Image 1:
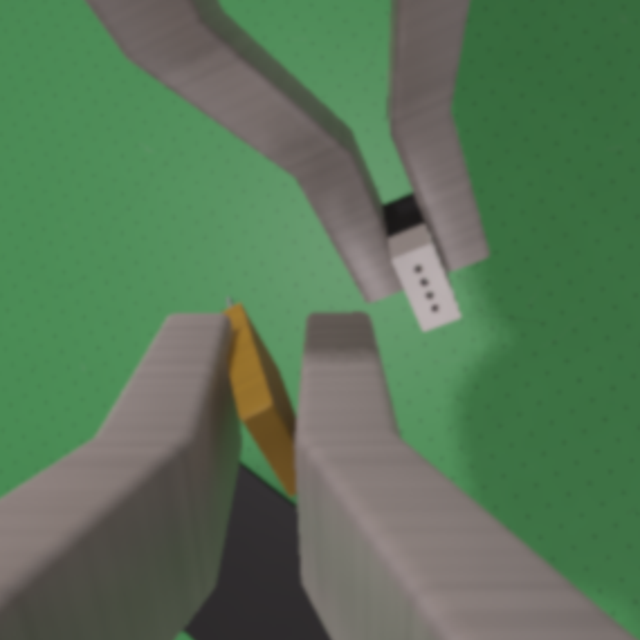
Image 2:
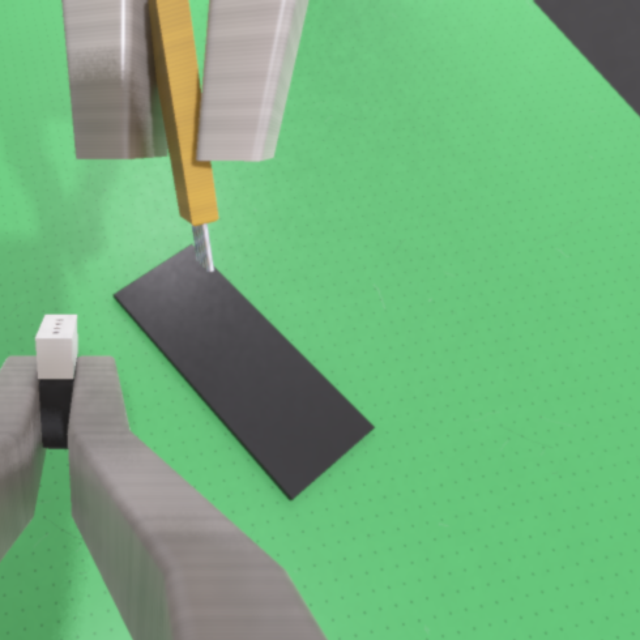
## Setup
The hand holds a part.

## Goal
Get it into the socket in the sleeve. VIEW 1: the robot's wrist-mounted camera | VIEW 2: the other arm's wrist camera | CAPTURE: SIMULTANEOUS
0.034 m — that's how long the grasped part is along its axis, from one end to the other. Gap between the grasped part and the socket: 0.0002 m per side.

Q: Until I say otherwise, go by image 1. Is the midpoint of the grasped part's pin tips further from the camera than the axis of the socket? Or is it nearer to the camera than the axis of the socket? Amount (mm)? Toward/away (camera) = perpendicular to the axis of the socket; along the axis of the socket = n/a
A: 3.2 mm nearer

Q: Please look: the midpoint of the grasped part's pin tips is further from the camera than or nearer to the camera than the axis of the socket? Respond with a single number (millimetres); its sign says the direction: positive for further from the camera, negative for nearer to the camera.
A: -3.2

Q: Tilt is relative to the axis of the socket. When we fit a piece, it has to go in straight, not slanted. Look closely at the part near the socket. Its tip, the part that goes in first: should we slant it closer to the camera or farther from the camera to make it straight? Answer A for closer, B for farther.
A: A

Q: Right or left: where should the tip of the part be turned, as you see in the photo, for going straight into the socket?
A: right

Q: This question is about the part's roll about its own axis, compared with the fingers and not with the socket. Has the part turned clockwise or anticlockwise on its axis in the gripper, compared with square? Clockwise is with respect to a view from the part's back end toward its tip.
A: Anticlockwise

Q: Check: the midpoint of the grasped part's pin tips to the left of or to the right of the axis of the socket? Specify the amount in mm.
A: 27.3 mm left

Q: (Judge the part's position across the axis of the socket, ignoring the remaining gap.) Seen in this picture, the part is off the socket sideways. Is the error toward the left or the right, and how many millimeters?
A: Toward the left, 27.3 mm
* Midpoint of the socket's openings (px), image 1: (427,289)
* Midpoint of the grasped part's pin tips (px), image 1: (242,322)
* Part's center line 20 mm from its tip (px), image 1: (262,387)
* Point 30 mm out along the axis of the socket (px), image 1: (454,401)
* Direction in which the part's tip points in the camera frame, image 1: [-0.21, -0.41, 0.89]
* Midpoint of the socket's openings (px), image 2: (57,325)
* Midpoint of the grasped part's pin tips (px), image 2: (205,265)
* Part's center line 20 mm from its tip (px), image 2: (182,120)
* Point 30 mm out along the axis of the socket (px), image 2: (50,151)
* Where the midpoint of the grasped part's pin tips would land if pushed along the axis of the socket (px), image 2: (197,350)
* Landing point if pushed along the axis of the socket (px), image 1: (250,277)

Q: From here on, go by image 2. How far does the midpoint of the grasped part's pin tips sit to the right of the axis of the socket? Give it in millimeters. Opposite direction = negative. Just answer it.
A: +24.7

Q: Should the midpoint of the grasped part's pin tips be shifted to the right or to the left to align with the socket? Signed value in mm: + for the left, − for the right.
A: +24.7
